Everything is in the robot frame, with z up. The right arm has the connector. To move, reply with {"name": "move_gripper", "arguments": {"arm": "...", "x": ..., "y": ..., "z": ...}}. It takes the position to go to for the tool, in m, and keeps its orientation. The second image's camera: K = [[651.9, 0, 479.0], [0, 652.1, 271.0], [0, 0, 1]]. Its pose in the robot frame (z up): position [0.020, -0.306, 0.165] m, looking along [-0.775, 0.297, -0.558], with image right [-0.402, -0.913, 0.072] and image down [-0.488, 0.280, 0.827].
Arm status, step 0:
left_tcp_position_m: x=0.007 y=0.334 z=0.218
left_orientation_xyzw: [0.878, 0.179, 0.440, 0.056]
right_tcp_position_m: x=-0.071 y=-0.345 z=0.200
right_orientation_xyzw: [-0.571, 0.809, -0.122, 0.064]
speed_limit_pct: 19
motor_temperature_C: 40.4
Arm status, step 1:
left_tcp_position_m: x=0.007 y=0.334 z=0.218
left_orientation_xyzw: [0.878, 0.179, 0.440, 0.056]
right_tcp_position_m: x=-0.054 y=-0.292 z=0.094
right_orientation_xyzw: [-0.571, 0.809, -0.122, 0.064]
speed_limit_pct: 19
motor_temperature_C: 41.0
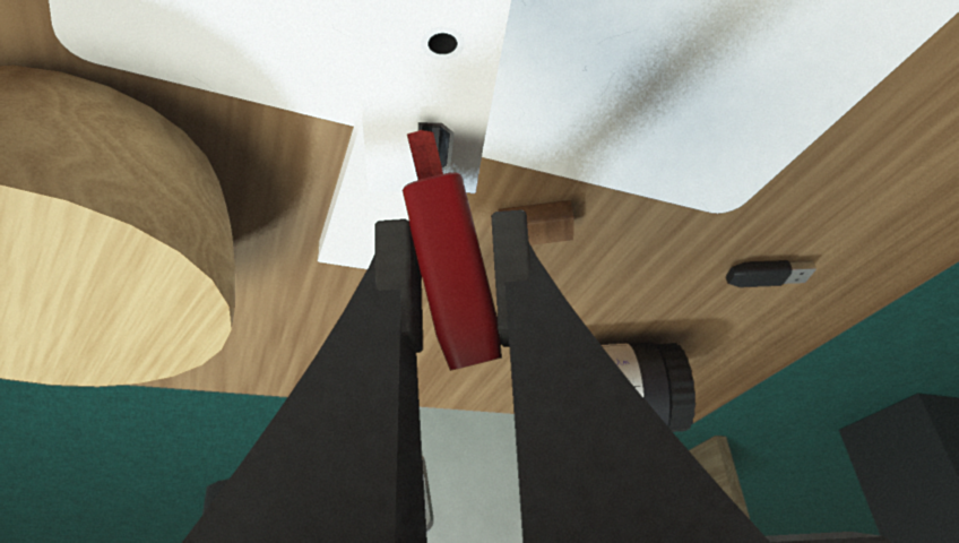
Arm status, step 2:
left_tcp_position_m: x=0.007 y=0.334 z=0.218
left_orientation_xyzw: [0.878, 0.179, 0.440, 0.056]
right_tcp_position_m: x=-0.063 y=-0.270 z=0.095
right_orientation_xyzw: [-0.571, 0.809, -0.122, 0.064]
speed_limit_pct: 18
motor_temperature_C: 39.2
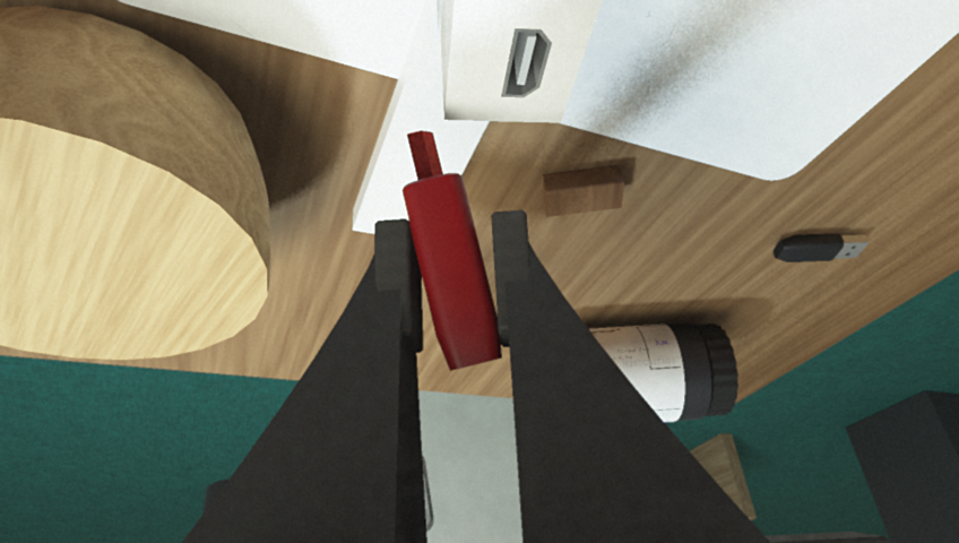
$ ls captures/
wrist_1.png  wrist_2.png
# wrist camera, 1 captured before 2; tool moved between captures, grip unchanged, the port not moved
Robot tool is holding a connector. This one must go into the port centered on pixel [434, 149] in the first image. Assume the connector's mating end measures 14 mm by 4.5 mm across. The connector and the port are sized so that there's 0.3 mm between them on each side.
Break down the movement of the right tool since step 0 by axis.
x=0.008 y=0.075 z=-0.105
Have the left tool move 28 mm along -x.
{"name": "move_gripper", "arguments": {"arm": "left", "x": -0.021, "y": 0.334, "z": 0.218}}
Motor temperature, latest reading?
39.2 C
